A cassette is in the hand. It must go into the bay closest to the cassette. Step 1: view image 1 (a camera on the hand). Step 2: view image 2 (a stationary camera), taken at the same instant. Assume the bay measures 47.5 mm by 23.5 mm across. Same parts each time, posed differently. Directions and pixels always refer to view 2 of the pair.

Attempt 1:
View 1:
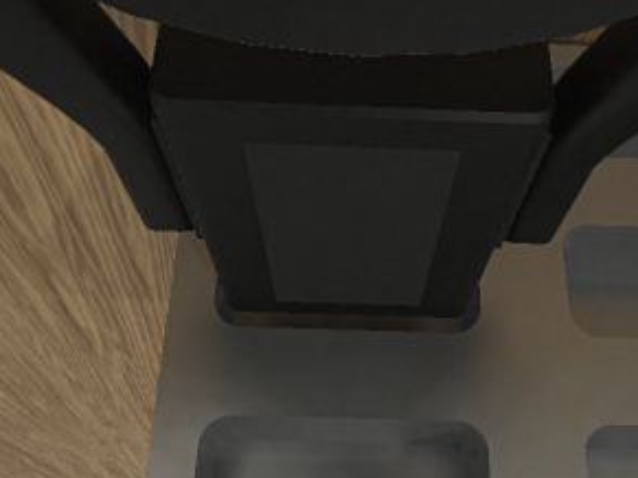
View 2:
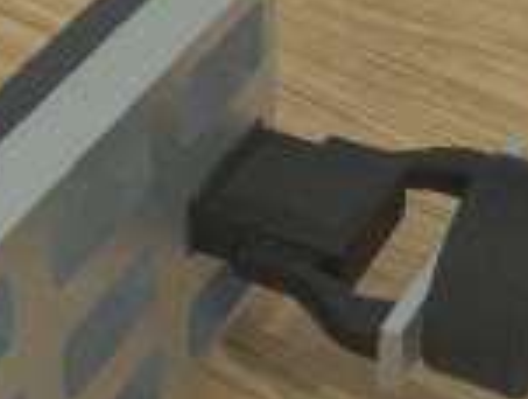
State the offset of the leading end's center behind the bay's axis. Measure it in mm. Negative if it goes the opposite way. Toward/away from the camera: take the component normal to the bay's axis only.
0.0
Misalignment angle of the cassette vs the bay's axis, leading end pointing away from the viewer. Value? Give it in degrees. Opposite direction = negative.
0
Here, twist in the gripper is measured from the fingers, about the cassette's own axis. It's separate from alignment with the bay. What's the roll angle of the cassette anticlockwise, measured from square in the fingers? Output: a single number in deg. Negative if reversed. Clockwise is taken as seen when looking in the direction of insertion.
0
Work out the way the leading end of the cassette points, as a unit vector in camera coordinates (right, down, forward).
[-0.85, -0.30, 0.42]
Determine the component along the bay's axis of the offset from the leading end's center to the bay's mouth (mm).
0.3

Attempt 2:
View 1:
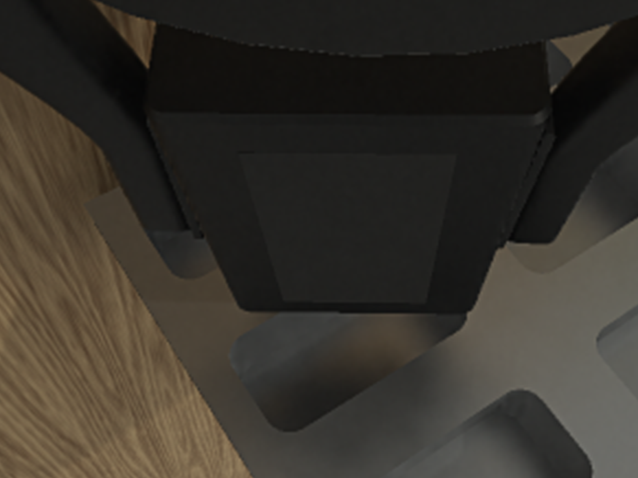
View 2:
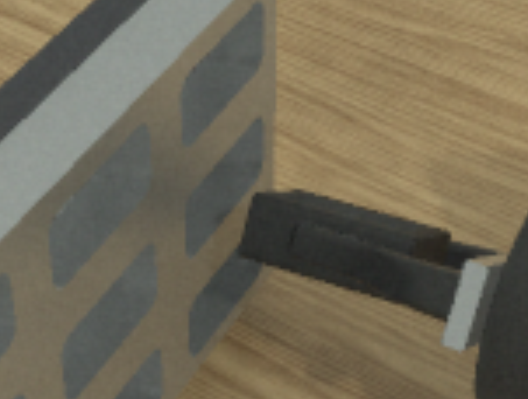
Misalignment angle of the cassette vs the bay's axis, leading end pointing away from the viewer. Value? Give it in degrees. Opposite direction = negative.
-2
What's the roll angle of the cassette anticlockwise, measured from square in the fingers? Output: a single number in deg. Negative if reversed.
0
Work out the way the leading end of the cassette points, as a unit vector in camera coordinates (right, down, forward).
[-0.88, -0.27, 0.39]
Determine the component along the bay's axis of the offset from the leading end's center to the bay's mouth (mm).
16.2

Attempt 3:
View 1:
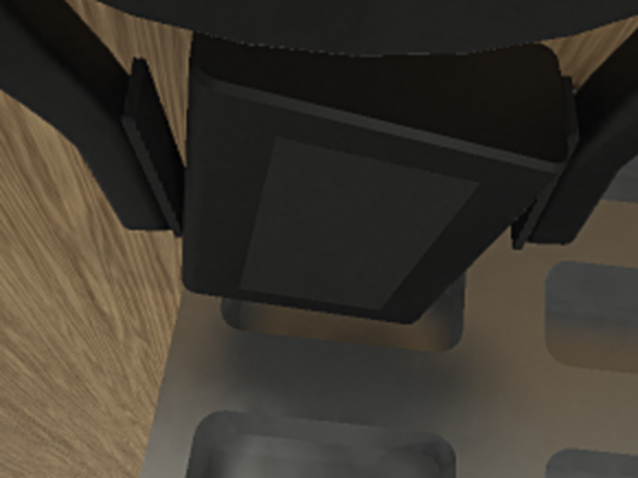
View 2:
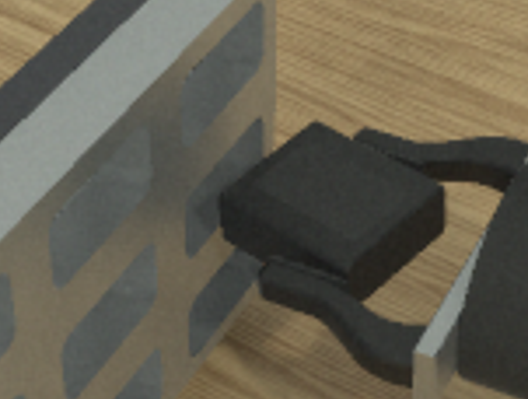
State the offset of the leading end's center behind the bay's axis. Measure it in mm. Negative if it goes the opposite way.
3.6
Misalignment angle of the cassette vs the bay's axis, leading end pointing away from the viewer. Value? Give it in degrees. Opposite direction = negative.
12
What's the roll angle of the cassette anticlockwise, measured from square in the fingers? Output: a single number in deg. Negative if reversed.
0
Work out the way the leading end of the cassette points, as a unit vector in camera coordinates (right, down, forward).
[-0.69, -0.44, 0.58]
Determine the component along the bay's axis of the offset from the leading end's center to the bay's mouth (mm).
10.7

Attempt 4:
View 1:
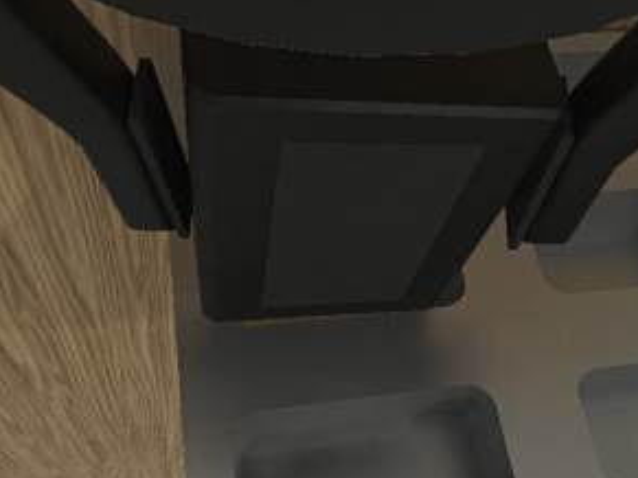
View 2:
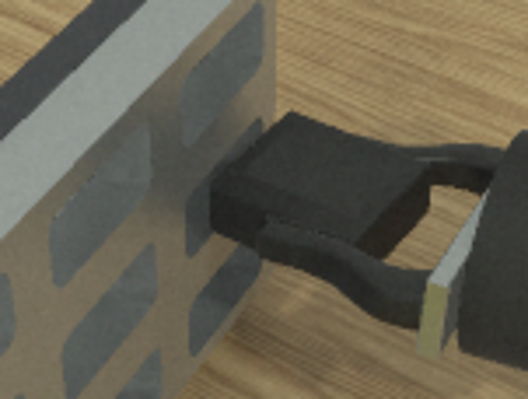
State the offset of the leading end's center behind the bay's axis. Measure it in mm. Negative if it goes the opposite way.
0.3
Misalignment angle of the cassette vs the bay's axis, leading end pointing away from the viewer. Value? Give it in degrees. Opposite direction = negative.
5
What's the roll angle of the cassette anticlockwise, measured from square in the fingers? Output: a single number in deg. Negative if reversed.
11
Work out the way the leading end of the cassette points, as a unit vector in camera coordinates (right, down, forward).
[-0.79, -0.37, 0.49]
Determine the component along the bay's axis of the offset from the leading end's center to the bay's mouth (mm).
5.7
